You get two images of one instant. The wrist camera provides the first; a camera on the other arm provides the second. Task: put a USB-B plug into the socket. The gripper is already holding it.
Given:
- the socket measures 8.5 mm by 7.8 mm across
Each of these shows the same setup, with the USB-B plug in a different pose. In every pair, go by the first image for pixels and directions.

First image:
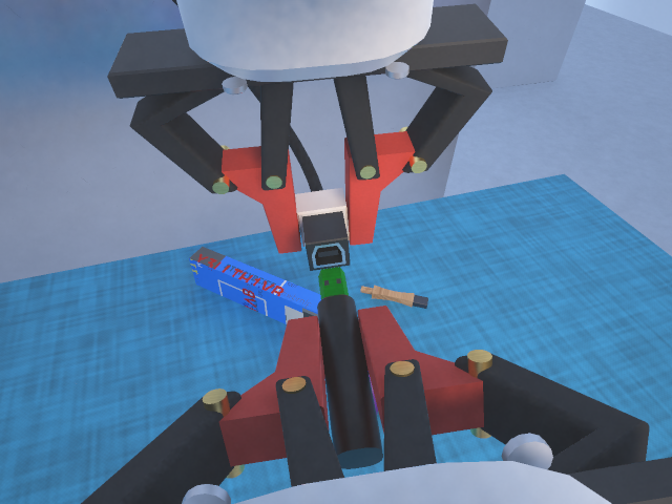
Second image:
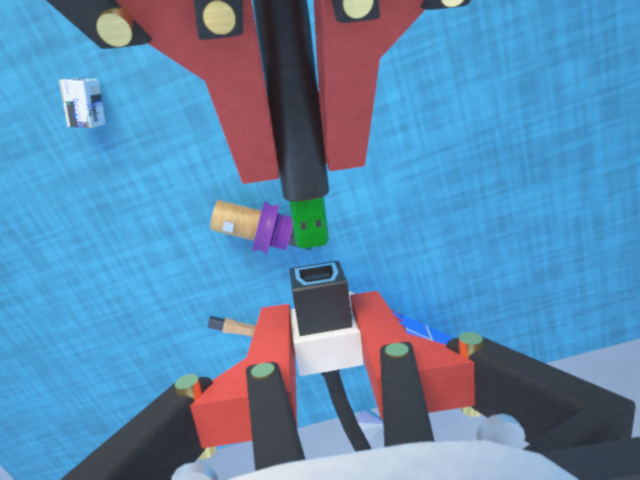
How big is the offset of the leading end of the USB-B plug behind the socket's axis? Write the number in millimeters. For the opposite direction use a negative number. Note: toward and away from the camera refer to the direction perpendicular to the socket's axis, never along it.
0.0
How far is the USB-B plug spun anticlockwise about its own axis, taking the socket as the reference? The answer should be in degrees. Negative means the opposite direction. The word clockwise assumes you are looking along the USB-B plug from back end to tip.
0
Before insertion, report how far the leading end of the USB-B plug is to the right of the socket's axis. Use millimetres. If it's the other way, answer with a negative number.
0.0
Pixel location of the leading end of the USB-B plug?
(331, 275)
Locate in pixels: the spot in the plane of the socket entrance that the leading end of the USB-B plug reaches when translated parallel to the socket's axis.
(328, 255)

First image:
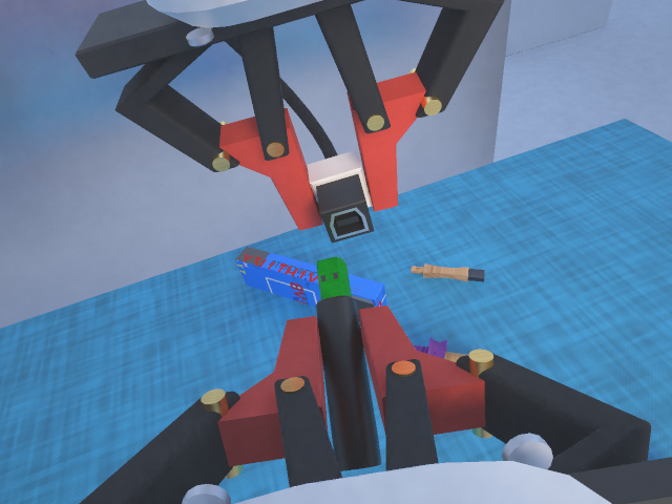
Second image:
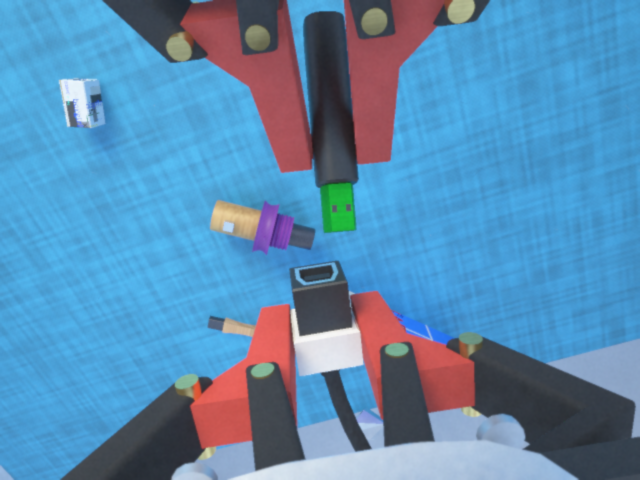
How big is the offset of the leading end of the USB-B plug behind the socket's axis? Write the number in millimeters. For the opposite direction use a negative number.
+6.6
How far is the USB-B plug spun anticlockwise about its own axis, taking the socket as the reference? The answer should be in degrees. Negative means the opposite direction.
+2
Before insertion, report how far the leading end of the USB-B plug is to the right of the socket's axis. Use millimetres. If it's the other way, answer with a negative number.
-7.1
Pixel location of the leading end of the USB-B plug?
(330, 262)
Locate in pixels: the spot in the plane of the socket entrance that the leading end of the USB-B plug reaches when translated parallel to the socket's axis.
(327, 243)

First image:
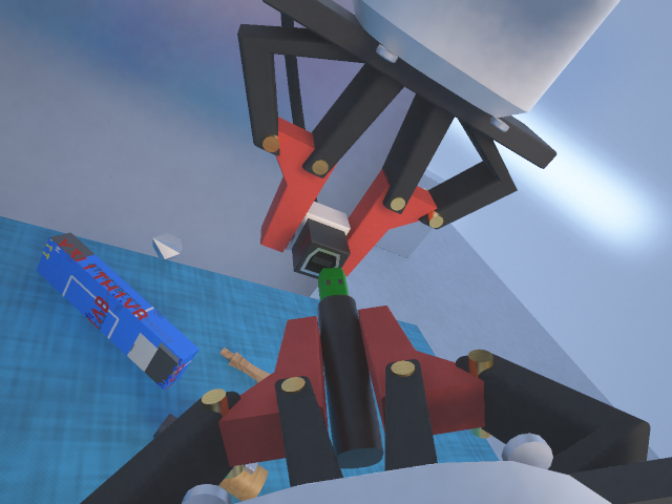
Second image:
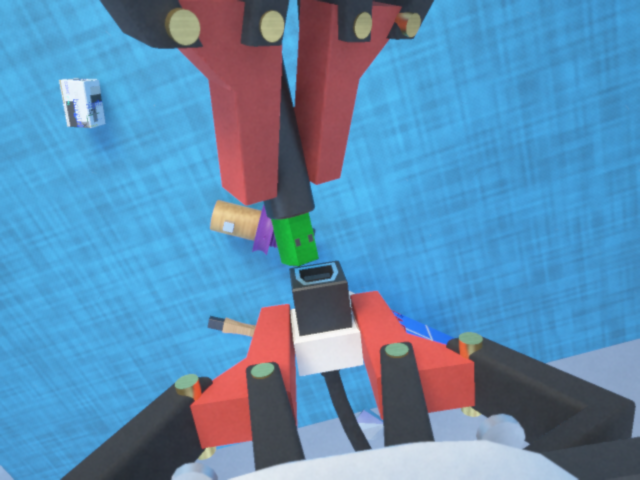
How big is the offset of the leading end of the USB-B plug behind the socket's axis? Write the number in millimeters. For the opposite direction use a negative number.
+2.3
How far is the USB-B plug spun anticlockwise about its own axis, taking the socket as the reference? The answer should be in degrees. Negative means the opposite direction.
+25
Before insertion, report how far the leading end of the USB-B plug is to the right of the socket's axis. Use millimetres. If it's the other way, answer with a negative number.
+2.1
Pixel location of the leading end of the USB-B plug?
(331, 275)
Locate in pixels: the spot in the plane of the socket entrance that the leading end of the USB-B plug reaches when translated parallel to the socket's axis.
(330, 268)

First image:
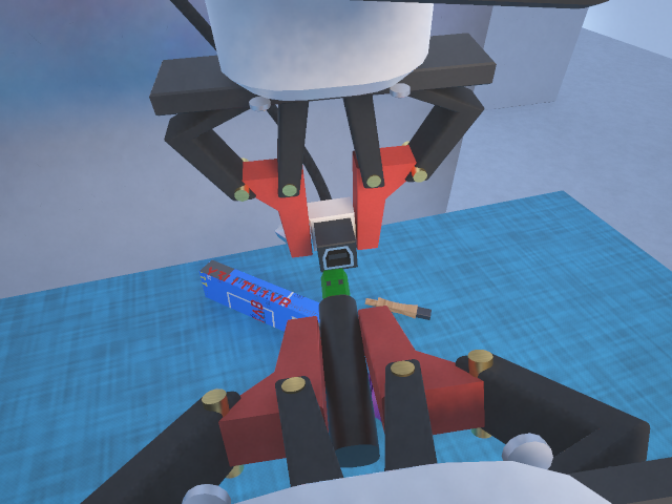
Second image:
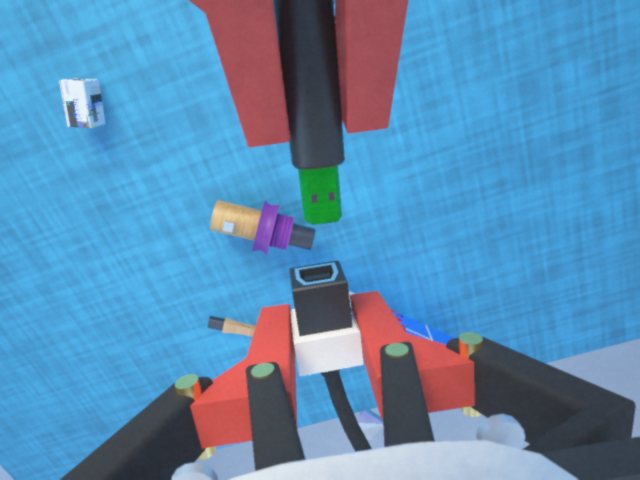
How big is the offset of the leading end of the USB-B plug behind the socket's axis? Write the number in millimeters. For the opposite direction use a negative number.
-8.4
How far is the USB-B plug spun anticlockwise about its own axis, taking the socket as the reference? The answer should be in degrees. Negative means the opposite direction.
0
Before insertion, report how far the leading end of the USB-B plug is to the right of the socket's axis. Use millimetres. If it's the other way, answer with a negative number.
-2.3
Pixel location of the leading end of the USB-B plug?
(334, 277)
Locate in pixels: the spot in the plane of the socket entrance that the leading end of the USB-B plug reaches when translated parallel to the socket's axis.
(328, 240)

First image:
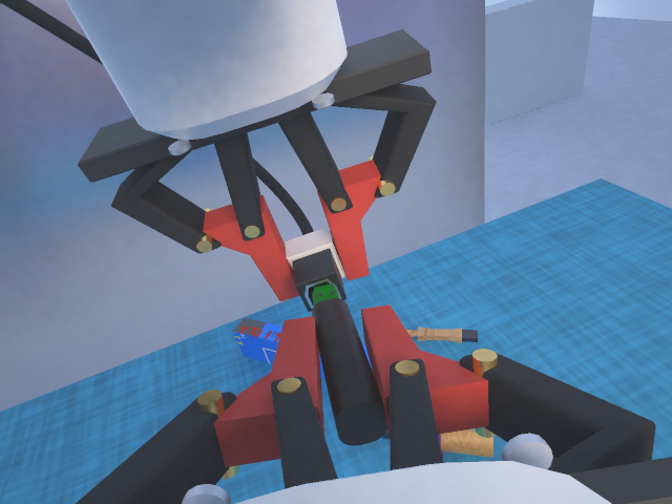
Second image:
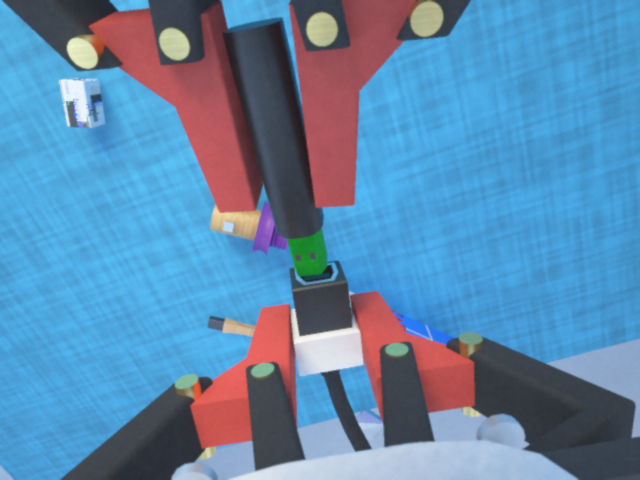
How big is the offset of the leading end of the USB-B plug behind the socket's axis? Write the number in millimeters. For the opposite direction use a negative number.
-1.3
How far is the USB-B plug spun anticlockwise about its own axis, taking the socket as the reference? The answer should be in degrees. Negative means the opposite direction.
-12
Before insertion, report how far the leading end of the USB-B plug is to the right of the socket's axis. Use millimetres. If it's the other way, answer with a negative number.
+1.0
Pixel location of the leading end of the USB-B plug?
(325, 295)
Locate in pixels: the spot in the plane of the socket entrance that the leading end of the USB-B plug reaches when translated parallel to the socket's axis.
(323, 289)

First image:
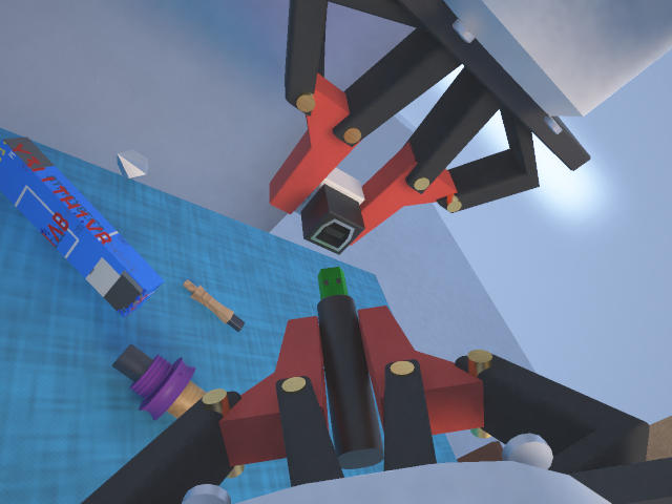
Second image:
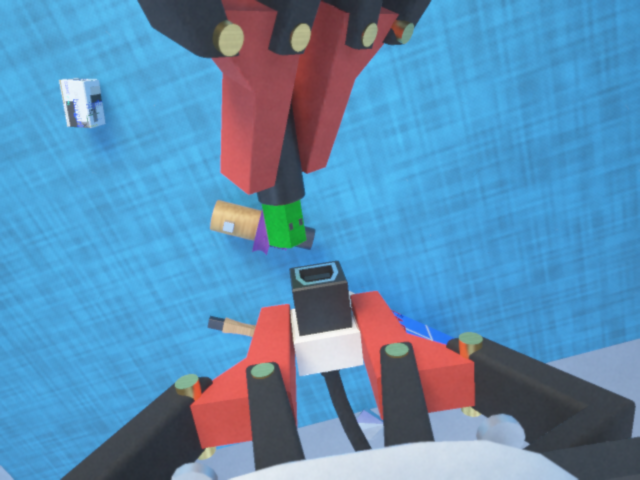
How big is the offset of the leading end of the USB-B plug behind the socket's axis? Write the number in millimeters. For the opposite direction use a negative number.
+11.2
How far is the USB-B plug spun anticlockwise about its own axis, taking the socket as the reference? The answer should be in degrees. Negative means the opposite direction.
+41
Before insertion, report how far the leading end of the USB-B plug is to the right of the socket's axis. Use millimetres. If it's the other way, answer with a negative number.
-3.0
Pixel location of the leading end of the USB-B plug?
(330, 275)
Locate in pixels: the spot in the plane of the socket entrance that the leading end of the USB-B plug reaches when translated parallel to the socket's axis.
(328, 262)
